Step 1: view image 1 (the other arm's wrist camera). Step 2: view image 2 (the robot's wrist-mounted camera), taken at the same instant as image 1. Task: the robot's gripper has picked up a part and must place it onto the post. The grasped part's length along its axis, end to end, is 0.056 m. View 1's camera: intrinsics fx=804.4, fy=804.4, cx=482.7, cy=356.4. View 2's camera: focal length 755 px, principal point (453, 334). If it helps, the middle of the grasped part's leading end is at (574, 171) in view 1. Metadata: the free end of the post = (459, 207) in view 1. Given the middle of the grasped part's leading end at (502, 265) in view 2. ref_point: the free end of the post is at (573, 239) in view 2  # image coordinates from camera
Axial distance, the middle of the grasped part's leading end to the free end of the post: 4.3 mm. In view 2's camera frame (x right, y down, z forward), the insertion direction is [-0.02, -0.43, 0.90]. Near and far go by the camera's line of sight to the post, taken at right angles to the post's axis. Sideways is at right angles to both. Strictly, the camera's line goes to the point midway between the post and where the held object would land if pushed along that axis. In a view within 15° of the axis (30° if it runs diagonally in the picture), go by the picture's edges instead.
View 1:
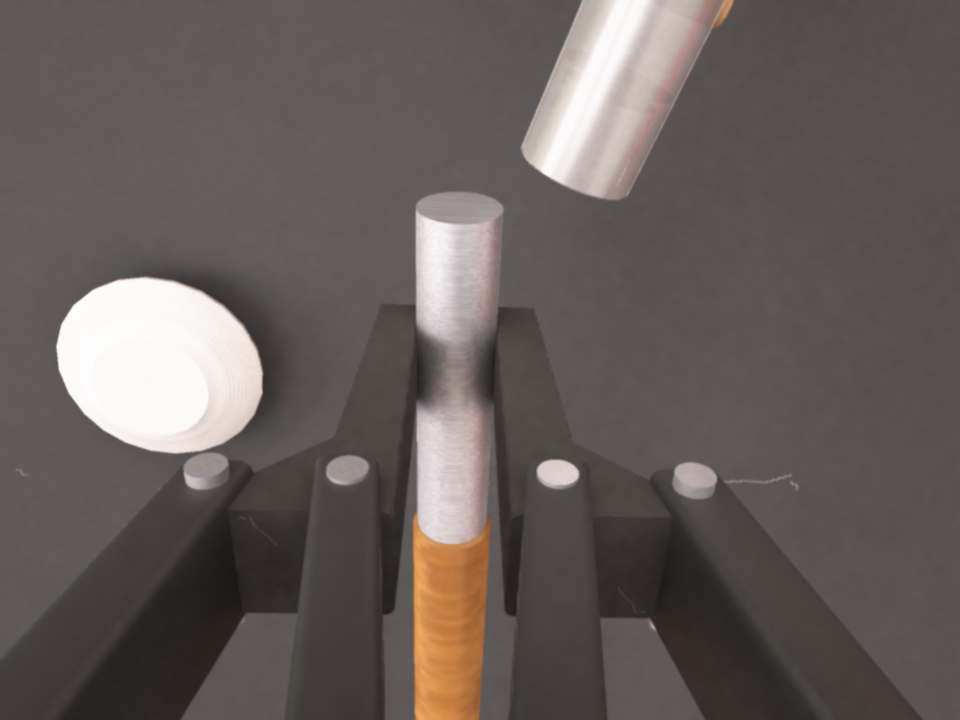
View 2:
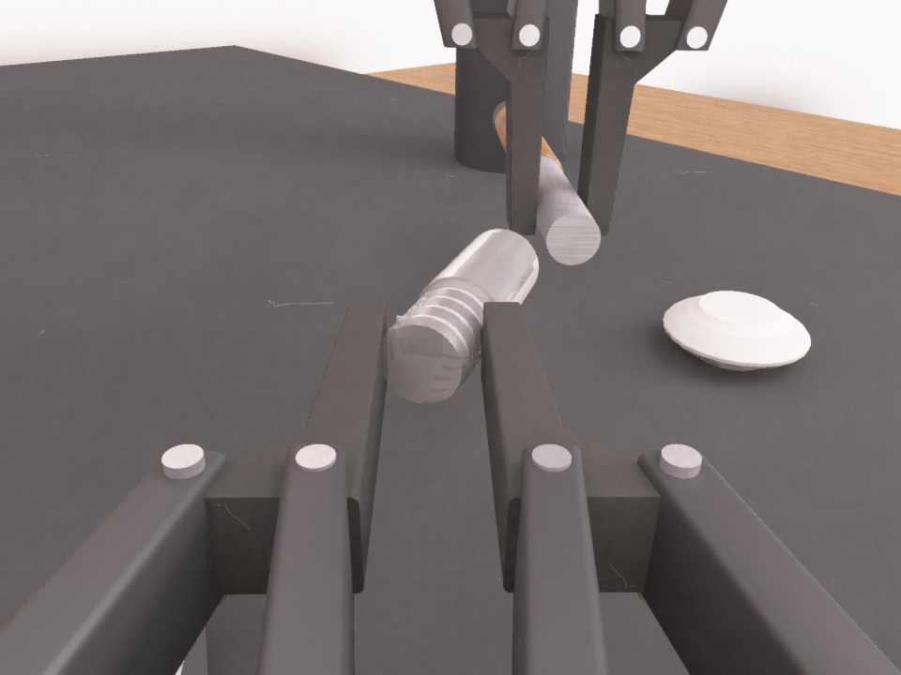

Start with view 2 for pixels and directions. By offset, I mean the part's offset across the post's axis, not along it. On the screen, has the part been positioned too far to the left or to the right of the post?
It has been positioned too far to the left.
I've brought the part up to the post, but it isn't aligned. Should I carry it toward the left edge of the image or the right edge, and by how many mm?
The right edge, 17.3 mm
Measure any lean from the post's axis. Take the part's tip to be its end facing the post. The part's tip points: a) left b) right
b
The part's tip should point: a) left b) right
a
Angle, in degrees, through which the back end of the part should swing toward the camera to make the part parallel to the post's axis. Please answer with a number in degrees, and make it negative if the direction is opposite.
-9.0
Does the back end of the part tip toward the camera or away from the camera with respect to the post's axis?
Toward
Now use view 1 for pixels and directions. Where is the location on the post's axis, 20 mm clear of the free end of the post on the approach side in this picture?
(463, 63)
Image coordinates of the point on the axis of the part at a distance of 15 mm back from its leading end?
(619, 73)
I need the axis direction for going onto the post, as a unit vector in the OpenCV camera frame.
[-0.04, 0.85, 0.53]
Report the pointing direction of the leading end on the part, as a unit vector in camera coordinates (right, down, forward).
[-0.36, 0.78, 0.52]
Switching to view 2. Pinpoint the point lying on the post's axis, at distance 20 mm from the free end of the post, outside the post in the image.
(589, 269)
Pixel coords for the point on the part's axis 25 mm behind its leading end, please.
(471, 301)
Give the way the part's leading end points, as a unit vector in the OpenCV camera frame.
[0.30, -0.38, 0.88]
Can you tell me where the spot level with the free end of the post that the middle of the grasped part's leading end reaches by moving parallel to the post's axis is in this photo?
(500, 258)
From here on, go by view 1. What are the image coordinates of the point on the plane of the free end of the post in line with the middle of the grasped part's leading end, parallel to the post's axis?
(571, 198)
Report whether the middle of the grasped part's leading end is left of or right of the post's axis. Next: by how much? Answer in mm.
16.3 mm right
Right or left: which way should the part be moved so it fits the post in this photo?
left
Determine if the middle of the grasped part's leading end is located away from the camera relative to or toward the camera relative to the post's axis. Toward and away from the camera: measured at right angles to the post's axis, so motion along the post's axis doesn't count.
Away
